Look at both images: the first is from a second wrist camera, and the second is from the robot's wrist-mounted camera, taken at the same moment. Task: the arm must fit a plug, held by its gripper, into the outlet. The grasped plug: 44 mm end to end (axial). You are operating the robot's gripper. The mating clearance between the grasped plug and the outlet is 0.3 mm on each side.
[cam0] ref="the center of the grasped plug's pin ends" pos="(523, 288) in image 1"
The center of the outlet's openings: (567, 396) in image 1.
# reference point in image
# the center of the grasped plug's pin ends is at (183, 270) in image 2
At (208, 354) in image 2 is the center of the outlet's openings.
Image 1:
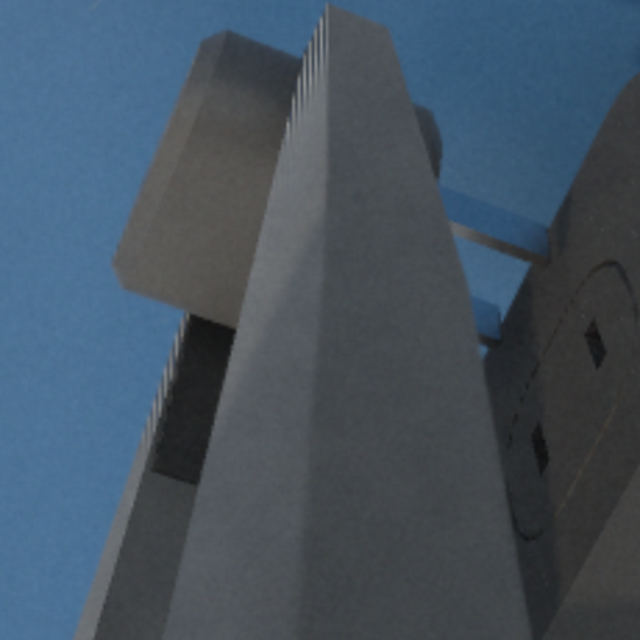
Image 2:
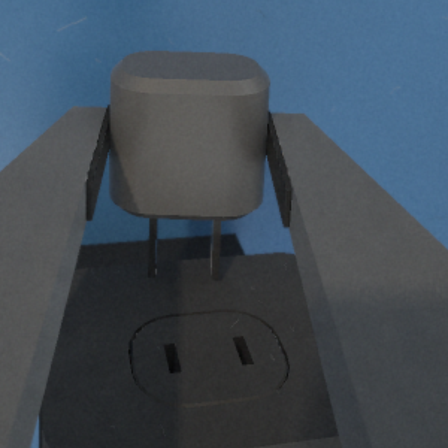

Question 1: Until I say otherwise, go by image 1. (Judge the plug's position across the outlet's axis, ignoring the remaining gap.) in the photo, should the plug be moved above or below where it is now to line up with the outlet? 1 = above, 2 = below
2
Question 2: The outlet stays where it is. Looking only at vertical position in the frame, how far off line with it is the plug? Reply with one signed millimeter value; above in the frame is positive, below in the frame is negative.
+9 mm
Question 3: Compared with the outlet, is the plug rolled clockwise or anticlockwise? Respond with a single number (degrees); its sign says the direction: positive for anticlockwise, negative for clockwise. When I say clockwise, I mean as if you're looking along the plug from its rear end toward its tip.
-11
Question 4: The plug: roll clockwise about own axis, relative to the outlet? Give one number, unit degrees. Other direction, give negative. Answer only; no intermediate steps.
+11
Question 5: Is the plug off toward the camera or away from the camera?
away from the camera
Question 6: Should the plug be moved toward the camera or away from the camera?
toward the camera
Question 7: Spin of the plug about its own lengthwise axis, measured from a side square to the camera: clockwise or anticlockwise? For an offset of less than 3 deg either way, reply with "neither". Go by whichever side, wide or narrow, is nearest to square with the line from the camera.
Clockwise
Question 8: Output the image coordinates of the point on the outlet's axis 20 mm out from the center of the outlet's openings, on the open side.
(382, 330)
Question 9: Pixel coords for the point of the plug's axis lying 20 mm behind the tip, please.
(363, 229)
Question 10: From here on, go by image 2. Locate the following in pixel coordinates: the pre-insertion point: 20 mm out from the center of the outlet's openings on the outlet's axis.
(212, 251)
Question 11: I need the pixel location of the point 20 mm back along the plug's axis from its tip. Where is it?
(186, 181)
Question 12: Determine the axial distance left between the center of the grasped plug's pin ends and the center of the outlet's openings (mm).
1
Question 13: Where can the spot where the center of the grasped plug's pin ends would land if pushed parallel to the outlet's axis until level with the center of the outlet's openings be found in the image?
(183, 276)
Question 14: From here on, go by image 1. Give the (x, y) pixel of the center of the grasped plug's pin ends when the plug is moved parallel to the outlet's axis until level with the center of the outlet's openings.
(534, 292)
